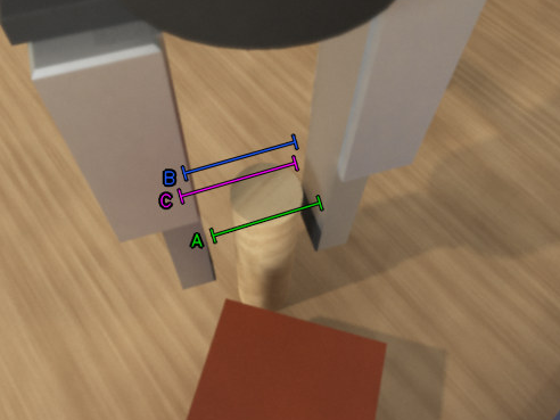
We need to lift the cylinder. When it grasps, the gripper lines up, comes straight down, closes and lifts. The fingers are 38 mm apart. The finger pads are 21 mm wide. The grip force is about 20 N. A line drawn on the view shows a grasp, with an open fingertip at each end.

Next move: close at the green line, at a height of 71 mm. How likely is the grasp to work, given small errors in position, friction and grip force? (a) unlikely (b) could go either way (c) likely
c
